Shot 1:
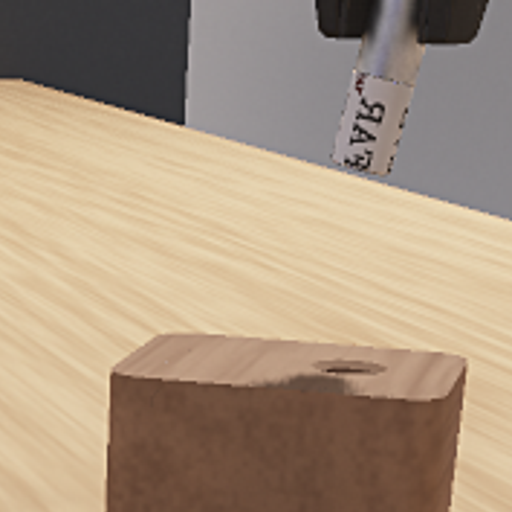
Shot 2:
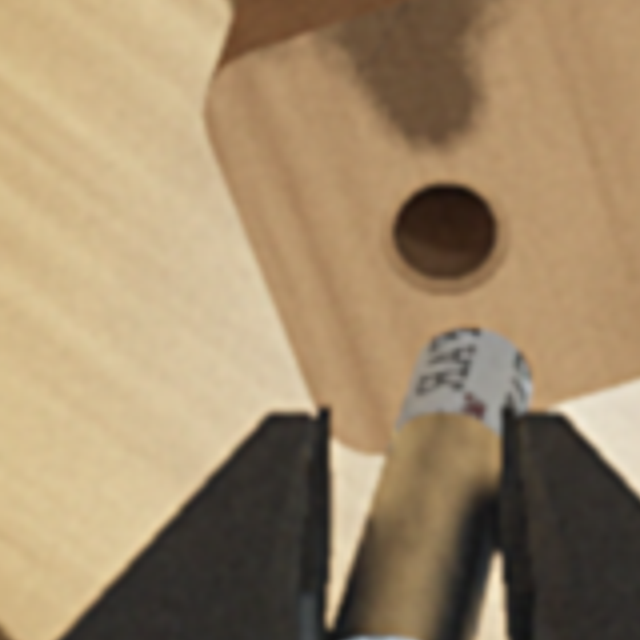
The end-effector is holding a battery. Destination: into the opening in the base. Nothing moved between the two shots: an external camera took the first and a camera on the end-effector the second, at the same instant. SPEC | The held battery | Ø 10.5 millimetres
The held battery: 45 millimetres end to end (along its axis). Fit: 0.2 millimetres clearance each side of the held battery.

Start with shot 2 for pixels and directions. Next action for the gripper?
Swing the battery's tail end 10° to the right and 5° nearer to the camera, pivoting on its tip. Move the battery 2.0 mm to the left and 1.2 mm nearer to the camera. Then guide it straight in.
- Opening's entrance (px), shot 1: (349, 367)
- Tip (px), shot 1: (359, 168)
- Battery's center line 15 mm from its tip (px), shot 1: (385, 73)
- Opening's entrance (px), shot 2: (445, 236)
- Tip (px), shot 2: (473, 377)
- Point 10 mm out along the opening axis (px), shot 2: (446, 272)
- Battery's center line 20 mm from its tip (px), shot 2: (439, 504)
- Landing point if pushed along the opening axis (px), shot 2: (465, 245)
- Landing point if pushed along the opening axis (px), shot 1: (341, 364)
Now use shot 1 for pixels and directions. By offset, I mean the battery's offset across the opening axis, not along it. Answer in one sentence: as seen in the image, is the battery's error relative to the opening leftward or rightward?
Its error is leftward.
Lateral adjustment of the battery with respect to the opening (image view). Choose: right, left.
Right
